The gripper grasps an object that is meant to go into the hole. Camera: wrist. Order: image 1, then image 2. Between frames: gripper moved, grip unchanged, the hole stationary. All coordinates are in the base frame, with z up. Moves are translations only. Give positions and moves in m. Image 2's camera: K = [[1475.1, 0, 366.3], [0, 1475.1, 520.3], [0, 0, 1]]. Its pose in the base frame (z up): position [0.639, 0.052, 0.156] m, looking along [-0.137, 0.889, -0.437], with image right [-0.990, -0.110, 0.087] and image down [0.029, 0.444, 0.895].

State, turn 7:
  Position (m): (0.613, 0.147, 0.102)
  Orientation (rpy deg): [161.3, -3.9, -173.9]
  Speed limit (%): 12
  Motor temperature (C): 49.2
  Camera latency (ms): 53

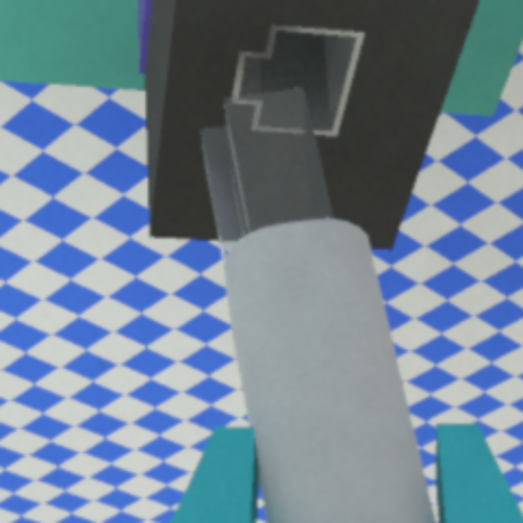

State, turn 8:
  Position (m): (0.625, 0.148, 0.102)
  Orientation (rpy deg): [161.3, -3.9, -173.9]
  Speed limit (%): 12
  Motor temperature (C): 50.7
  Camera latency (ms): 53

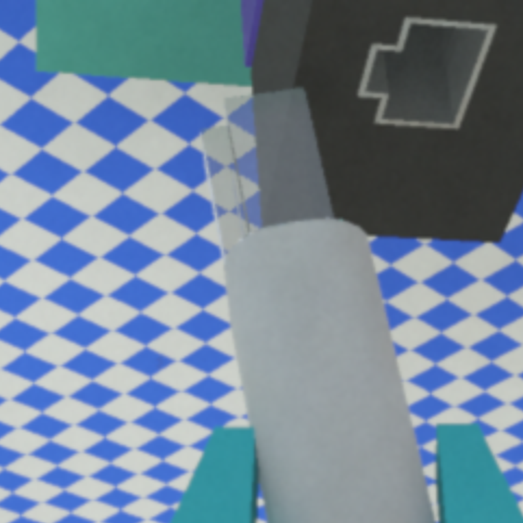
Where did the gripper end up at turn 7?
(0.613, 0.147, 0.102)
